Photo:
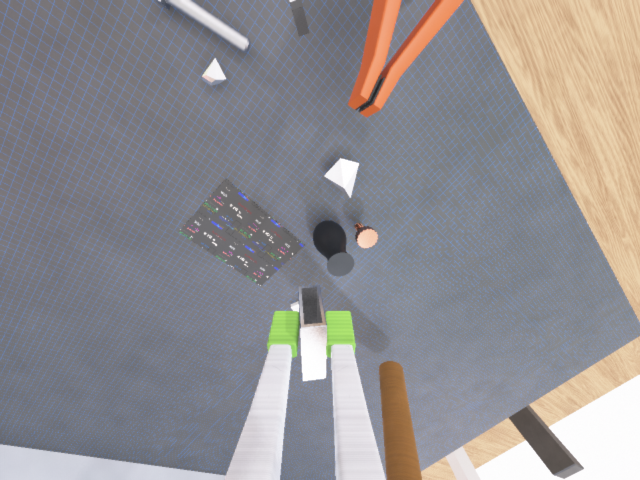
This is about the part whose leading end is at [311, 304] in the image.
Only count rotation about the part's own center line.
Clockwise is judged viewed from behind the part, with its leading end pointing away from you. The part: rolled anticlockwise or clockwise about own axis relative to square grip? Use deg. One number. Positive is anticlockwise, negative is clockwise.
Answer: -7

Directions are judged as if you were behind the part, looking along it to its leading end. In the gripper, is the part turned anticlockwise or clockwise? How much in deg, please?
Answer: 7° clockwise
